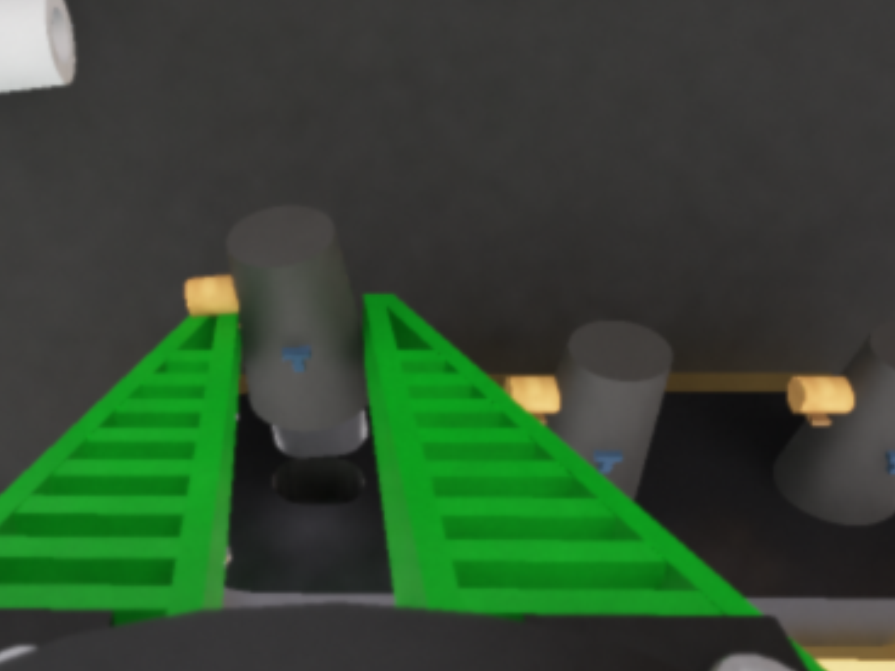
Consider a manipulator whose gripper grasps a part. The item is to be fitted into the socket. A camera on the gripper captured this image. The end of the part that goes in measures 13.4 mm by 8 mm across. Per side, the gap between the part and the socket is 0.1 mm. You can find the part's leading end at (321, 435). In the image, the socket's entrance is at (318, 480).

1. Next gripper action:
Swing the part's tail end 8° right, pivoting on its tip. Move the part 3 mm towards the camera. Then push it straight in.
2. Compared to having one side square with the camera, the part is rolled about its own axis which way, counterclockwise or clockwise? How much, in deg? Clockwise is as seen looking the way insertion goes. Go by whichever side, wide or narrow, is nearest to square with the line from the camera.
Clockwise, 8°
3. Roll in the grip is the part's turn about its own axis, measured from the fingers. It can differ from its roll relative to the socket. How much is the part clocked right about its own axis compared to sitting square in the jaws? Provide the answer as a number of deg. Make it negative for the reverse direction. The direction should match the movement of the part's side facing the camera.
0
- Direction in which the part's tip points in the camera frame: [0.18, 0.68, 0.71]
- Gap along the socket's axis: 8 mm
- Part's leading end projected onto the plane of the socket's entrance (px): (320, 467)
